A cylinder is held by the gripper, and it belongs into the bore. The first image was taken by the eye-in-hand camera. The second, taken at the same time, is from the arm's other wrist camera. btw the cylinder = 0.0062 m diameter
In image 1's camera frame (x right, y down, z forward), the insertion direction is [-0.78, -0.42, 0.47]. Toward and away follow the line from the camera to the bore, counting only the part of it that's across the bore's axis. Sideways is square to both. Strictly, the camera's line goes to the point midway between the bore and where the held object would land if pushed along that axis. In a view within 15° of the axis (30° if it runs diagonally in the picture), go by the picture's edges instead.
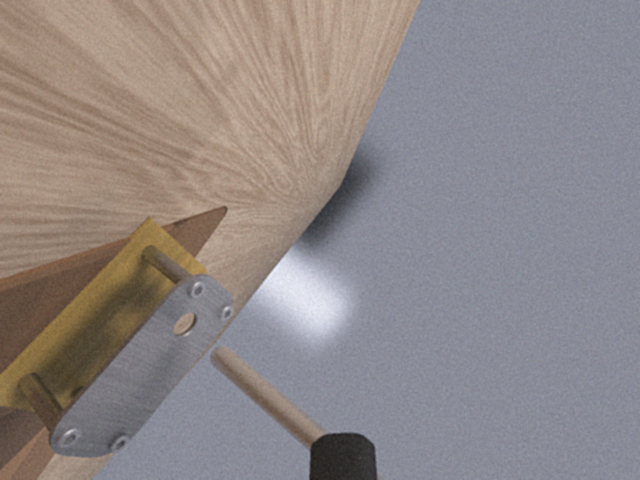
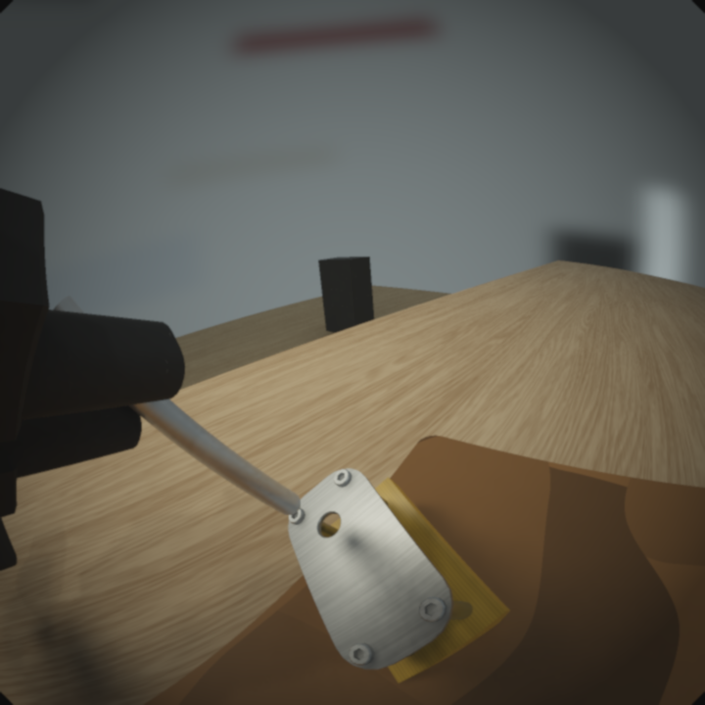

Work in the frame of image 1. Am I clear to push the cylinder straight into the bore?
Yes. It's lined up and straight, so push it straight in.
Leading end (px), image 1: (214, 350)
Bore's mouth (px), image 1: (185, 325)
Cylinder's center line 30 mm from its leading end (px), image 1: (294, 420)
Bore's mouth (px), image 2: (328, 524)
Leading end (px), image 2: (296, 507)
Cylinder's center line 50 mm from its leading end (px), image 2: (120, 375)
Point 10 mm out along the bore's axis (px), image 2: (305, 511)
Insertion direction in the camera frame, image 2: [0.55, 0.68, 0.49]
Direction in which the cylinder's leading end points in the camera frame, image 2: [0.54, 0.68, 0.49]
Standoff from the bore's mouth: 13.3 mm
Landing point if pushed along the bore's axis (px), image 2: (328, 525)
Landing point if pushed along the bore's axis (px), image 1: (185, 325)
